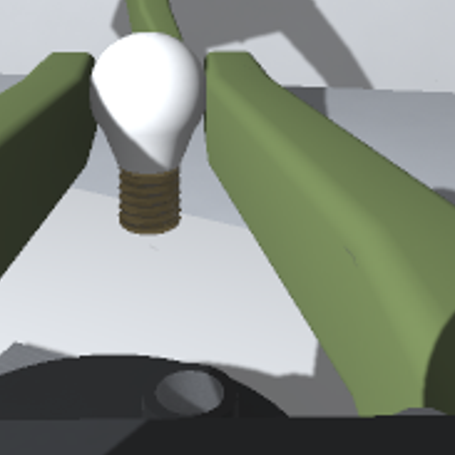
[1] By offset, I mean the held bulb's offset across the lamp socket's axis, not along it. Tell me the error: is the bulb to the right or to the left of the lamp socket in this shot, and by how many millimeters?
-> To the left, 7.5 millimeters
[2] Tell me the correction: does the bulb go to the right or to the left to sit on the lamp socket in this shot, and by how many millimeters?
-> To the right, 7.5 millimeters
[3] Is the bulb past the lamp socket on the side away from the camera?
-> Yes
